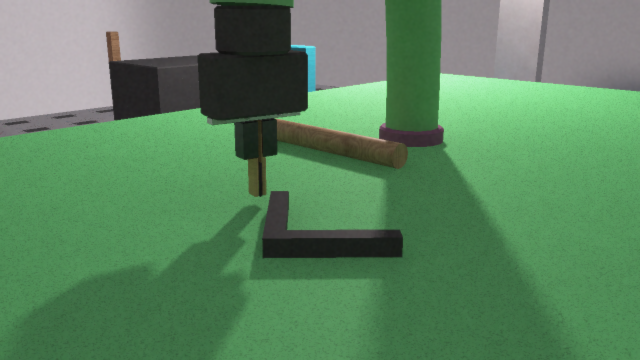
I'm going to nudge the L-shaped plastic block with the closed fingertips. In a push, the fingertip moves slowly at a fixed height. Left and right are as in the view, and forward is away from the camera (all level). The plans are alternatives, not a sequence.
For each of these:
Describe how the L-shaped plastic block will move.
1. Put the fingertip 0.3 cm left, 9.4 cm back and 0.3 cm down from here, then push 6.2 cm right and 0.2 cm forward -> It slides along with almost no turn.
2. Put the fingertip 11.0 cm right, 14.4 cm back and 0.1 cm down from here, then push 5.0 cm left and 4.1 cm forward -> It slides, and turns counterclockwise by about 15° (seen from above).
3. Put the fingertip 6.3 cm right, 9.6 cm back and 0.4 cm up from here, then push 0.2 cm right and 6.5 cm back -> It slides, and turns clockwise by about 15° (seen from above).
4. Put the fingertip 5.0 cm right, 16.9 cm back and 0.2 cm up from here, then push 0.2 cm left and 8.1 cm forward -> It slides along with almost no turn.
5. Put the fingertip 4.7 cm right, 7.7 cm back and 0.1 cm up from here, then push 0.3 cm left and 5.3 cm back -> It slides along with almost no turn.
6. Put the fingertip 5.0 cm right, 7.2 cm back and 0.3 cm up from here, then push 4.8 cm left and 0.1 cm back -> It slides, and turns counterclockwise by about 20° (seen from above).
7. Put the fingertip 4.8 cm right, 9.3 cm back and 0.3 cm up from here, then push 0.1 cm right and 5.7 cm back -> It slides along with almost no turn.
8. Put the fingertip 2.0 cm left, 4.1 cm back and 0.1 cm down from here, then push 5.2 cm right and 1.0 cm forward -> It slides, and turns clockwise by about 15° (seen from above).
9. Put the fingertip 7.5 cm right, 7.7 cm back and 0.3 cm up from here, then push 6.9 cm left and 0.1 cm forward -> It slides, and turns counterclockwise by about 15° (seen from above).
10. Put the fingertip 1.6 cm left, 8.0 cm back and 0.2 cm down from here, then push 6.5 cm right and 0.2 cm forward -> It slides, and turns clockwise by about 15° (seen from above).
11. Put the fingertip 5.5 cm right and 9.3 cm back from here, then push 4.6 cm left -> It slides along with almost no turn.
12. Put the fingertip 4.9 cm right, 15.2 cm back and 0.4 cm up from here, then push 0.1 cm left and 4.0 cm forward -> It slides along with almost no turn.
